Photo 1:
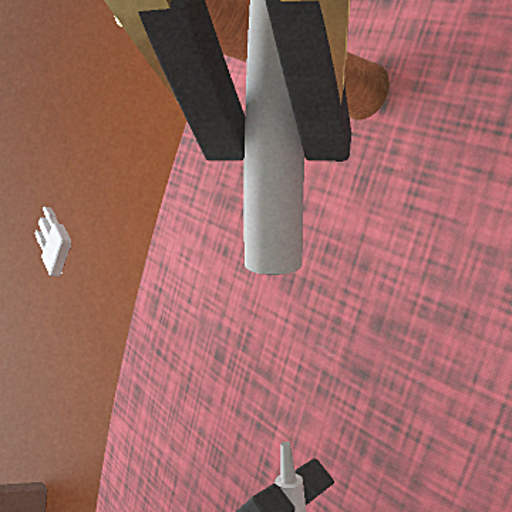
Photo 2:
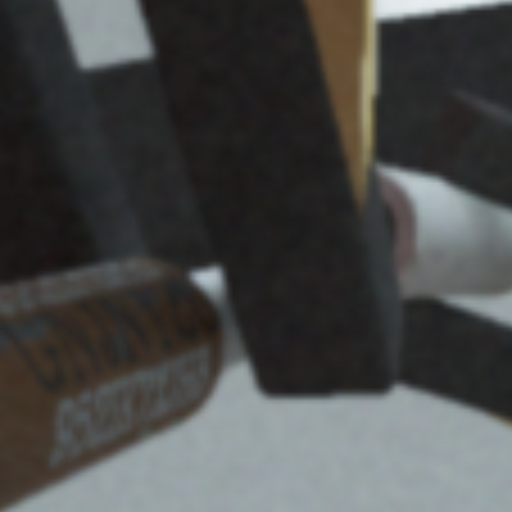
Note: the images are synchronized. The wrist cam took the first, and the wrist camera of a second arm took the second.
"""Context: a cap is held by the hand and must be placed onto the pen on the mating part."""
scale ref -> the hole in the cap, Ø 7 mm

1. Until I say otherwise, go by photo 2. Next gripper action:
Swing the cap's rear end 5° toward the top of the picture, pivoting on its leading end. Move the cap 3 mm toward the bottom of the picture and 2 mm nearer to the camera. Then slide it straight on.
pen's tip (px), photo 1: [285, 443]
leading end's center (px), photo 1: [273, 265]
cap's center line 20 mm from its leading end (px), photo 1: [274, 160]
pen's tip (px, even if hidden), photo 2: [264, 304]
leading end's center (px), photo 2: [355, 231]
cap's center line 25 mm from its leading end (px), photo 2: [430, 238]
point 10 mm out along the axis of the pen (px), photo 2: [304, 291]
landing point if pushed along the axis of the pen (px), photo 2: [223, 262]
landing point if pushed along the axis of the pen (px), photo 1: [283, 435]
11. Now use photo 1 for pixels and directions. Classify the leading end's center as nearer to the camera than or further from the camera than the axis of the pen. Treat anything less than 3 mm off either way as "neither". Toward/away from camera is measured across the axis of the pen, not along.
further
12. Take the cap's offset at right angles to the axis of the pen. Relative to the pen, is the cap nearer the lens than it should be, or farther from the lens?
Farther
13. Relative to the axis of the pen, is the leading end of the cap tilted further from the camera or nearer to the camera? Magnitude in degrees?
further, 5°
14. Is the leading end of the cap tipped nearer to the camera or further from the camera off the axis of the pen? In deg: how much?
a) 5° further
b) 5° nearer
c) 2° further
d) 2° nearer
a
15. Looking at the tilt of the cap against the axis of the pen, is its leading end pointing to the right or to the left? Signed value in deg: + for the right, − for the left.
-2
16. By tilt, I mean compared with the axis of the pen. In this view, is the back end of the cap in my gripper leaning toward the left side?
No
